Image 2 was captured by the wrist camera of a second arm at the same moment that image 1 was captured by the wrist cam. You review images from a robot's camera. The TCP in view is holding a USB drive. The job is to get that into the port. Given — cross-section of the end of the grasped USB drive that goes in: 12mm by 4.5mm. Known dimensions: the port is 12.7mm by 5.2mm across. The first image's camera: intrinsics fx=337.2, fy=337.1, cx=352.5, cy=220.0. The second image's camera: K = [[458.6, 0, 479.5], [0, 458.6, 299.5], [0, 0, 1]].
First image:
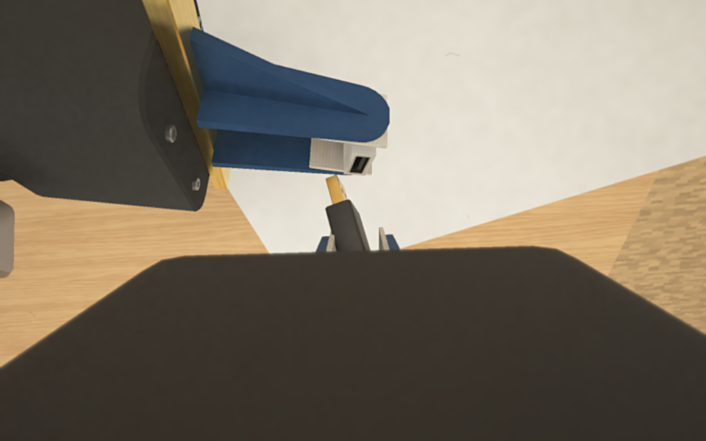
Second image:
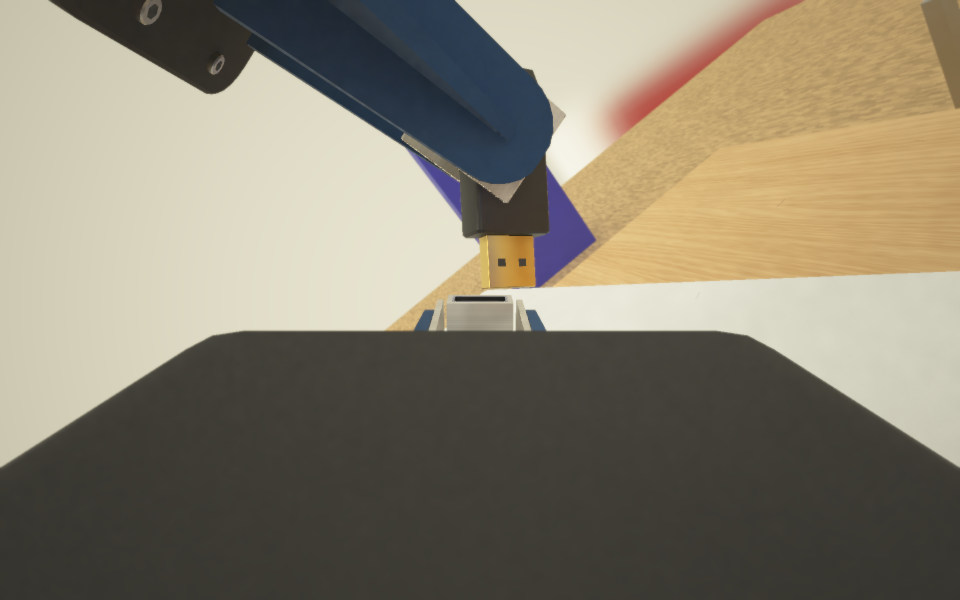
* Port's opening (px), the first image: (359, 165)
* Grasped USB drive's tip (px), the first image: (334, 182)
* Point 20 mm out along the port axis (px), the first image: (360, 214)
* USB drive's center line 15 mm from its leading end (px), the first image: (344, 217)
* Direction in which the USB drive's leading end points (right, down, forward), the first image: [-0.27, -0.91, 0.32]
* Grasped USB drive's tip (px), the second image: (508, 288)
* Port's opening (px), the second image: (480, 298)
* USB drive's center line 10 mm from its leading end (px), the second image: (506, 244)
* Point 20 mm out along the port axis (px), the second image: (480, 218)
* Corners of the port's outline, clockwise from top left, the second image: (455, 296), (504, 296), (505, 301), (454, 301)
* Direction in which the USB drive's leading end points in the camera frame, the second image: [0.05, 1.00, 0.00]
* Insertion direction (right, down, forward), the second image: [0.00, 0.97, 0.24]
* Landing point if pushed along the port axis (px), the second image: (508, 307)
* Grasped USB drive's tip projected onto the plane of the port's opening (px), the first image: (334, 171)

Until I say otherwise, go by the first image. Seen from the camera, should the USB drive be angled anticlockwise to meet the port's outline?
No

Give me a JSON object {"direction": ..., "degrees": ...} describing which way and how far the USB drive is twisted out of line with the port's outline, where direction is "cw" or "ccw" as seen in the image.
{"direction": "ccw", "degrees": 25}

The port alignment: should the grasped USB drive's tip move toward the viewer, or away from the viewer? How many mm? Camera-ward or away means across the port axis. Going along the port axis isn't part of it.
4.8 mm toward

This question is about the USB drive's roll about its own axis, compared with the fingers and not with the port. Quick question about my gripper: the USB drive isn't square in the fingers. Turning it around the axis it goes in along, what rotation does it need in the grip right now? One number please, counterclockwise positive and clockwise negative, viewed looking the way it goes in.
-11°

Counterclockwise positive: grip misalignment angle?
+11°

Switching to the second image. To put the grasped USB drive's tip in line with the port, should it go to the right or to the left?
Left

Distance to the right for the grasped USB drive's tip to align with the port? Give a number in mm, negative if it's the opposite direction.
-6.9
